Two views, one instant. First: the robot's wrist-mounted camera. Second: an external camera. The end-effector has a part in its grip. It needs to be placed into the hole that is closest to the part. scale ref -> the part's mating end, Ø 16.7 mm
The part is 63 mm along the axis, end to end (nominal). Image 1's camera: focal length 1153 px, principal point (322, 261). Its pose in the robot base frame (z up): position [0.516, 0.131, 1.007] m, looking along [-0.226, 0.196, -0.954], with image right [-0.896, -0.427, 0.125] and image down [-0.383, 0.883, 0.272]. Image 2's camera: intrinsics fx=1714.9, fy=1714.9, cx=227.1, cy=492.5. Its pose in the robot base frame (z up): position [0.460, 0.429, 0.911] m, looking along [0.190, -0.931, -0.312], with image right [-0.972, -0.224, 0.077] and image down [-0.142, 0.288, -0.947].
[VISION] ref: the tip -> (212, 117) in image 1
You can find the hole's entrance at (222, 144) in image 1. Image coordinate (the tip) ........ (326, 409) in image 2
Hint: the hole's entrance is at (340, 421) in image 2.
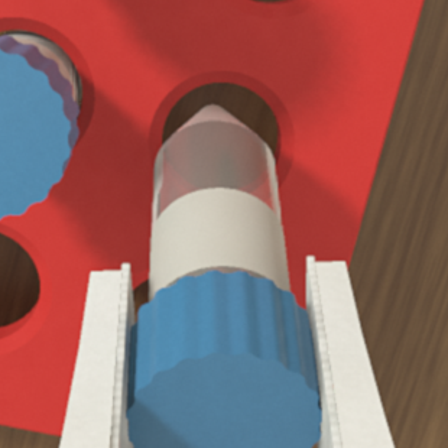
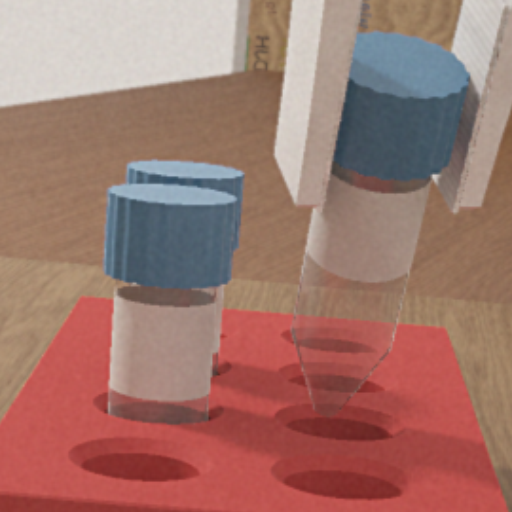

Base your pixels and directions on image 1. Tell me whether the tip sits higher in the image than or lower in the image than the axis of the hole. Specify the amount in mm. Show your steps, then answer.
Tip at (212, 117), hole at (222, 144)
Gap along the axis ≈ 0.9 mm
Pushed straight in, it lands at (212, 116)
Its miss has a component of 28.1 px up in the image
Scale that way ≈ 6.66 px/mm
Offset = 28.1 / 6.66 = 4.2 mm
Answer: Higher, 4.2 mm
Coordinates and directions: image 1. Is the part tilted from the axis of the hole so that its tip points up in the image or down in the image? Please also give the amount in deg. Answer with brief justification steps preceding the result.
Tip at (212, 117)
50 mm back along its center line: (221, 342)
If it were straight, that would be at (228, 188)
The difference has a component of 162.0 px down in the image
At about 8.72 px/mm, that's 162.0 / 8.72 = 18.6 mm
Its rear end leans asin(18.6 / 50) = 22° that way, so its tip points up in the image
Answer: Up, 22°
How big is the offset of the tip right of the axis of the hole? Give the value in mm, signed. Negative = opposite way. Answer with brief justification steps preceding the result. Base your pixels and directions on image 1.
Tip at (212, 117), hole at (222, 144)
Gap along the axis ≈ 0.9 mm
Pushed straight in, it lands at (212, 116)
Its miss has a component of 9.0 px left
Scale that way ≈ 6.72 px/mm
Offset = 9.0 / 6.72 = 1.3 mm
Answer: -1.3
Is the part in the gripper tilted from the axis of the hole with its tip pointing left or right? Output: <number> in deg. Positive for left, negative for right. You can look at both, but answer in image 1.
-1
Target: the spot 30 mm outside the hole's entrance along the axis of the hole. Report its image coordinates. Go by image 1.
(232, 186)
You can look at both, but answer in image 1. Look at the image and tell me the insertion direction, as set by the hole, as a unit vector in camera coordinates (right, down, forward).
[-0.12, -0.27, 0.95]
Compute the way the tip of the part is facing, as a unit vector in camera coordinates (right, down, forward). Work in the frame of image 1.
[-0.10, -0.61, 0.79]
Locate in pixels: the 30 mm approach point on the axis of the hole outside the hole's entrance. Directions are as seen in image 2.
(358, 242)
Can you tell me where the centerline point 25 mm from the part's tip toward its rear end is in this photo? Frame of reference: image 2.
(352, 284)
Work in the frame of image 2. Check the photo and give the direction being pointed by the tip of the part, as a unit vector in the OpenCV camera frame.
[-0.13, 0.76, 0.64]
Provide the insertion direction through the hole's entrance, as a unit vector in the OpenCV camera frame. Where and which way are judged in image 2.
[-0.08, 0.95, 0.31]
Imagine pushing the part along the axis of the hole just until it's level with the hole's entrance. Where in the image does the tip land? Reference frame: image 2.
(325, 414)
